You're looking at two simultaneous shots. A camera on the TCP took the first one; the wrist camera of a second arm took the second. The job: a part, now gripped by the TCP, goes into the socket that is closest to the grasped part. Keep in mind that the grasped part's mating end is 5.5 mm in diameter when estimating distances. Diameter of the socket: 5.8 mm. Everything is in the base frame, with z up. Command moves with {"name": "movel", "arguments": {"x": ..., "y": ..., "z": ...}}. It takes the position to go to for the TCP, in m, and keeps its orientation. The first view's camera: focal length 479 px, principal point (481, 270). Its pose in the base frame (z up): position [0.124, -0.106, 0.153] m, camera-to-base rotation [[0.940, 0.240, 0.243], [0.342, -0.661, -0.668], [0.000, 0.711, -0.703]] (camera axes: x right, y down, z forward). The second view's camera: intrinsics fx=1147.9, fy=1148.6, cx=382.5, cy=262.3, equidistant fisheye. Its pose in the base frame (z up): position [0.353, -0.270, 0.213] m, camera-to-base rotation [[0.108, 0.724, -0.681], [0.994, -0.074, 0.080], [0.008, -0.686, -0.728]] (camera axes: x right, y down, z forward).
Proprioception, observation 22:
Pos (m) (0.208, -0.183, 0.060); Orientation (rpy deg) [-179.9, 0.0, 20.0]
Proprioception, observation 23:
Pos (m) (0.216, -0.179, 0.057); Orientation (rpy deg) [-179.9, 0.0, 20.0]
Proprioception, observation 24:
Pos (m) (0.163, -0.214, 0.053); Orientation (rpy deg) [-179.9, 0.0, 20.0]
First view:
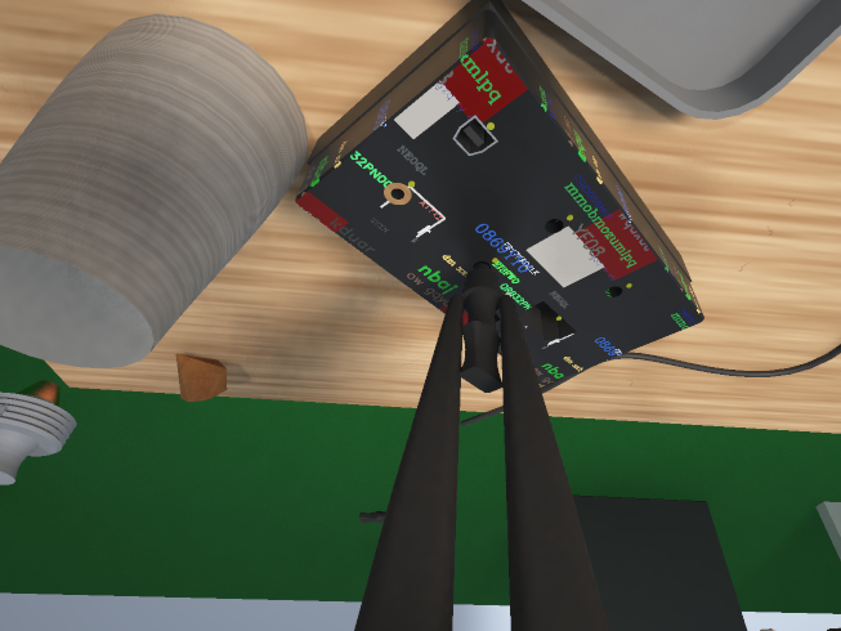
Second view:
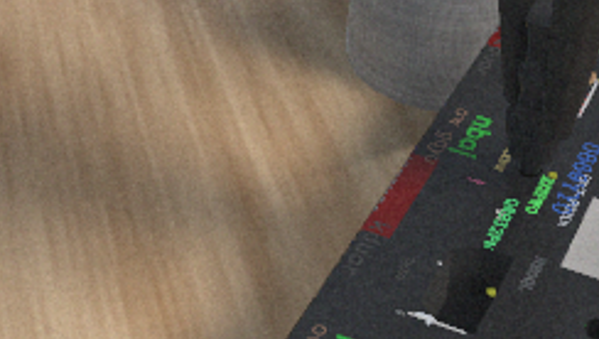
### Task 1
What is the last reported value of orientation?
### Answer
[-179.9, 0.0, 20.0]
